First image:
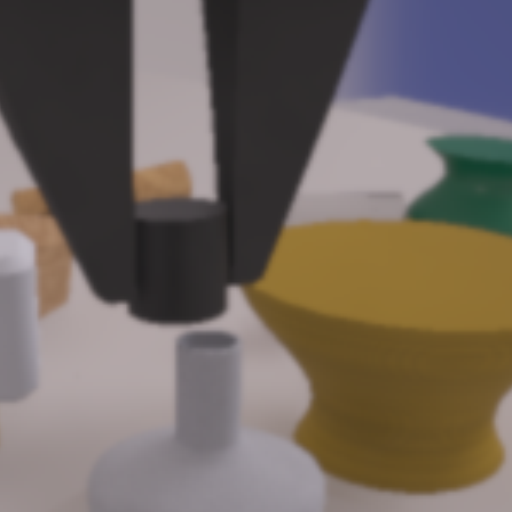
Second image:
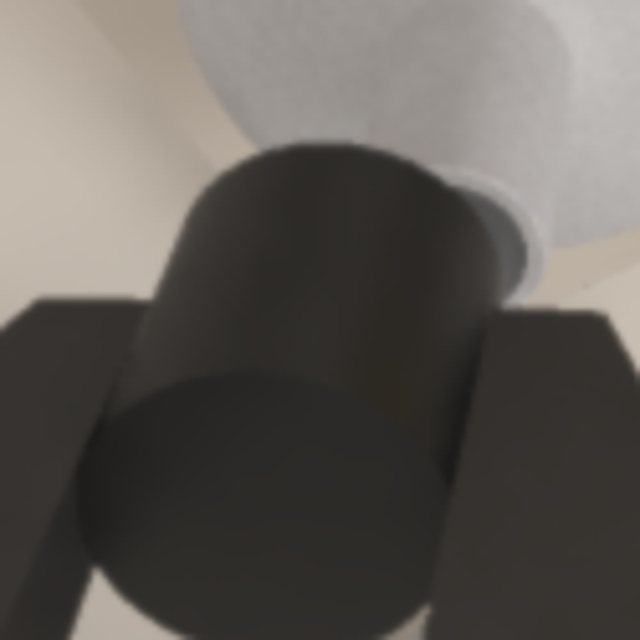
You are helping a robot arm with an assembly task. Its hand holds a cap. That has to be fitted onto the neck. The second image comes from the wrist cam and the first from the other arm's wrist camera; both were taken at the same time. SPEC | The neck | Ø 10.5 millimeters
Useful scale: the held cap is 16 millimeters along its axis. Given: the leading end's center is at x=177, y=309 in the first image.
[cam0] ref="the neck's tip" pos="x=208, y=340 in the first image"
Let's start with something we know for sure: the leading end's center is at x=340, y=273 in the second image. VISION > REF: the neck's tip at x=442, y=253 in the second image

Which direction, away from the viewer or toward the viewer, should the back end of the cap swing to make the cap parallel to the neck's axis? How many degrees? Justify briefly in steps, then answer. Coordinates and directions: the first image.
If it were straight, the cap would be seen about 70° from end-on
It's seen about 71° from end-on
Its back end leans 71 - 70 = 1° away from the viewer, so its leading end points toward the viewer
Answer: Toward, 1°
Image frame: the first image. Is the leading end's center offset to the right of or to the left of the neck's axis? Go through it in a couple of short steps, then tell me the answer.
Leading end at x=177, y=309, neck at x=208, y=340
Gap along the axis ≈ 4.7 mm
Pushed straight on, it lands at x=177, y=338
Its miss has a component of 31.0 px to the left
Scale that way ≈ 6.53 px/mm
Offset = 31.0 / 6.53 = 4.7 mm
Answer: Left
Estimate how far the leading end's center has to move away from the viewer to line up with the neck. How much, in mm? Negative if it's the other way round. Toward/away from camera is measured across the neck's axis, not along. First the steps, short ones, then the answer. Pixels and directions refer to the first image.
The first image: leading end at x=177, y=309, neck at x=208, y=340
The second image: leading end at x=340, y=273, neck at x=442, y=253
Let g be the gap along the axis, d the offset away from the first image's camera, and s the offset to the right in the first image
s ≈ -4.8 mm
In the first image it looks 4.6 mm out along the axis: 0.93 g + 0.36 d + 0.01 s = 4.6
In the second image it looks 1.8 mm out along the axis: 0.64 g - 0.75 d + 0.17 s = 1.8
Solving: g = 4.8 mm, d = 0.6 mm
Answer: -0.6
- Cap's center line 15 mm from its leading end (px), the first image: x=174, y=214
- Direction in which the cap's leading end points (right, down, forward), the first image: [0.06, 0.90, 0.43]
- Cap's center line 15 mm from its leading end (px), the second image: x=272, y=504
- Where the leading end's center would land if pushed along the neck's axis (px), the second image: x=357, y=211
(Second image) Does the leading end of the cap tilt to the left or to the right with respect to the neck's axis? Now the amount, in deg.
Right, 1°
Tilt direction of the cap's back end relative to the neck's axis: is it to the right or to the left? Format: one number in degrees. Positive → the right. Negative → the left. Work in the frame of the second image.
-1
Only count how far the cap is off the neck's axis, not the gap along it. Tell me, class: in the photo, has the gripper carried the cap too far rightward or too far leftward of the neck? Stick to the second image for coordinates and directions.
It has carried it too far leftward.
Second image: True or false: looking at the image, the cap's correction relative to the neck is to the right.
True
